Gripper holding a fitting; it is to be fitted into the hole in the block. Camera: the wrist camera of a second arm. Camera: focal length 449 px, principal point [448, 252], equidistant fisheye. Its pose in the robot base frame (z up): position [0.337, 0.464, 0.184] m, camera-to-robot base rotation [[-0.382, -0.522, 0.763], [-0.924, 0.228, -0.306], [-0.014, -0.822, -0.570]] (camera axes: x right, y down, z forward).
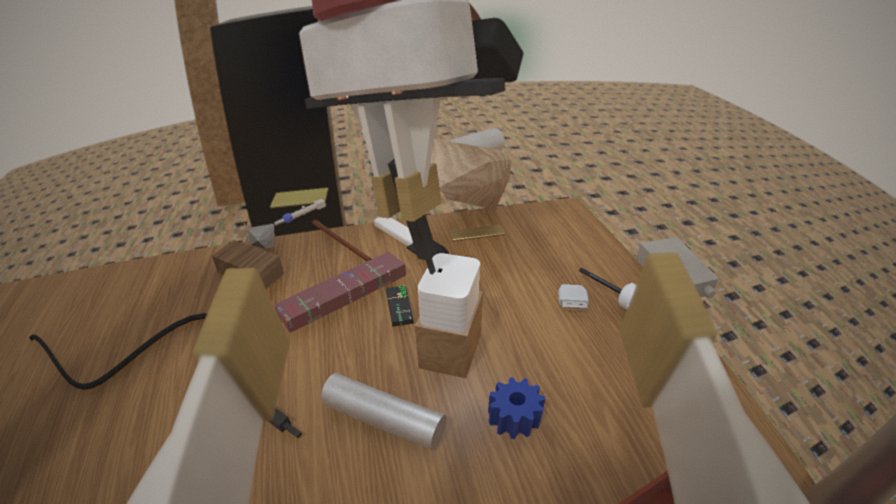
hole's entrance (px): [440, 270]
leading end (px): [432, 272]
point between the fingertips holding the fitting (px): [410, 209]
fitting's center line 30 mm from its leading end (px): [419, 230]
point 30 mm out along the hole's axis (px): [438, 226]
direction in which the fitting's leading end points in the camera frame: [0.22, 0.79, 0.57]

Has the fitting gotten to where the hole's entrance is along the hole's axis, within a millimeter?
yes
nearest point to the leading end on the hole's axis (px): [440, 269]
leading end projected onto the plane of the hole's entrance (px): [432, 273]
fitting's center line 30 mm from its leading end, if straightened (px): [431, 228]

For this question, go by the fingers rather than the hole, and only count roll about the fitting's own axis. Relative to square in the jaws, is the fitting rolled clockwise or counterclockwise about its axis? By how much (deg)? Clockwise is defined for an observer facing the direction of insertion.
Can't tell exactly from this view: somewhere between 29 degrees clockwise and 30 degrees counterclockwise. I'd look again from closer, or from another side.

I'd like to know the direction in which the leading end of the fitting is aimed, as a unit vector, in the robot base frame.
[-0.06, -0.20, -0.98]

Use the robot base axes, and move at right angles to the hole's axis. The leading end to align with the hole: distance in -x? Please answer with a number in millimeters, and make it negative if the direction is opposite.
-0.9

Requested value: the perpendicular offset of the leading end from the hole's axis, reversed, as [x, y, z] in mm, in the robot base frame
[0.9, -4.8, 0.0]

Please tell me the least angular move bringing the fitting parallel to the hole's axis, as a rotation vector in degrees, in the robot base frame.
[11, -3, 0]

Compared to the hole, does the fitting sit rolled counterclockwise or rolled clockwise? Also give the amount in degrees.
Can't tell exactly from this view: somewhere between 41 degrees clockwise and 18 degrees counterclockwise. I'd look again from closer, or from another side.
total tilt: 12 degrees
